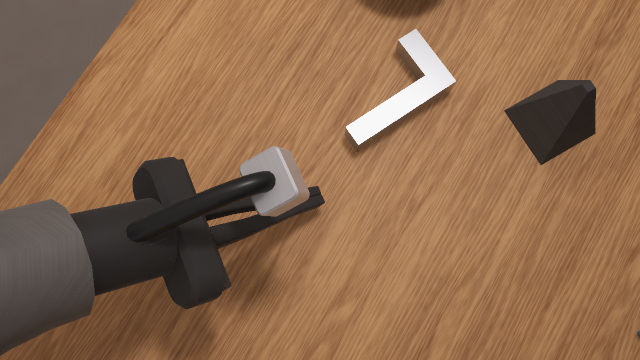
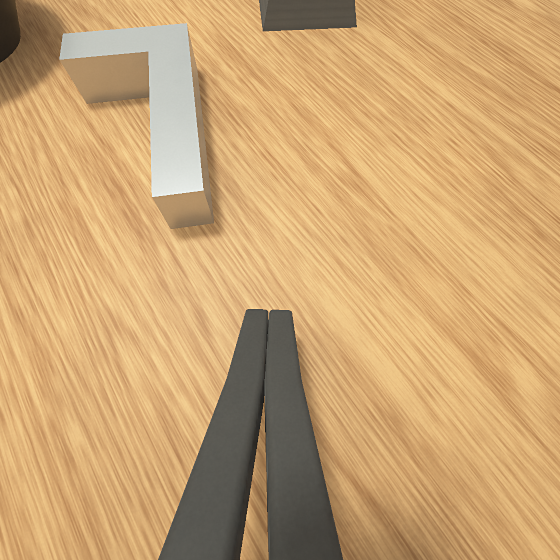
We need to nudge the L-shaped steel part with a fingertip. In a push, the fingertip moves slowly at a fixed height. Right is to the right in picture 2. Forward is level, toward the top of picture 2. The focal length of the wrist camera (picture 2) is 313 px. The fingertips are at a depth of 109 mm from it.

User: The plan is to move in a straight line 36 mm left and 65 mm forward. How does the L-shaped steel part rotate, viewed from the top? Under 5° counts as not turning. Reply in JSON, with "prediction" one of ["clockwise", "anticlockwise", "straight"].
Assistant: {"prediction": "straight"}

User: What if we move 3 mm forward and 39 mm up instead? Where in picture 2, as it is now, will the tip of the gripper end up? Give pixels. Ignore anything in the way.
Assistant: (266, 270)

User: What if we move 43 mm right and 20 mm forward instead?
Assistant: (384, 271)

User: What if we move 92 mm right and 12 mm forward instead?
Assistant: (521, 292)
